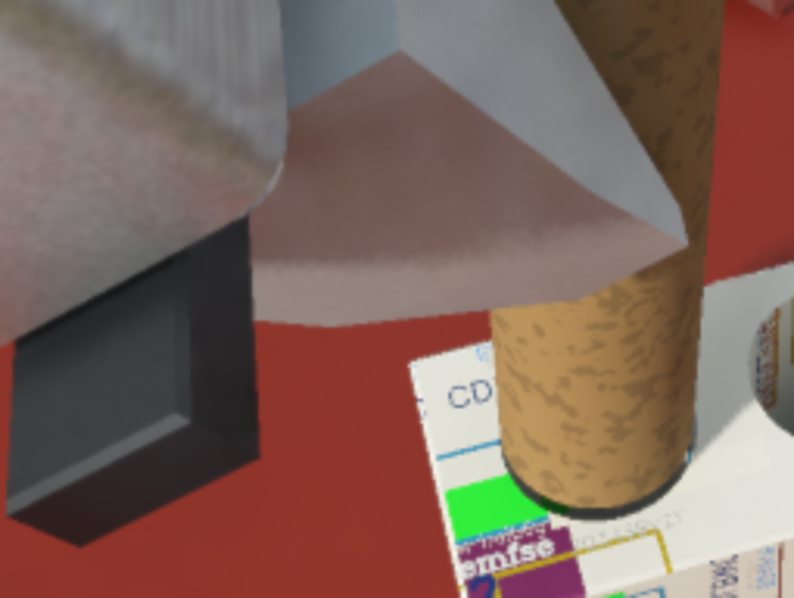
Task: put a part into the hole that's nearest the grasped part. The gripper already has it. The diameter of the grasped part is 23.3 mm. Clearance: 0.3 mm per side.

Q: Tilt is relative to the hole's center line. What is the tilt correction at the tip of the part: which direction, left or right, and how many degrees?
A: Right, 4°
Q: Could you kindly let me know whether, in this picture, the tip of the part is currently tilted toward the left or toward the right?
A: The tip is tilted toward the left.
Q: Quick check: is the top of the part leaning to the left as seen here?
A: No.
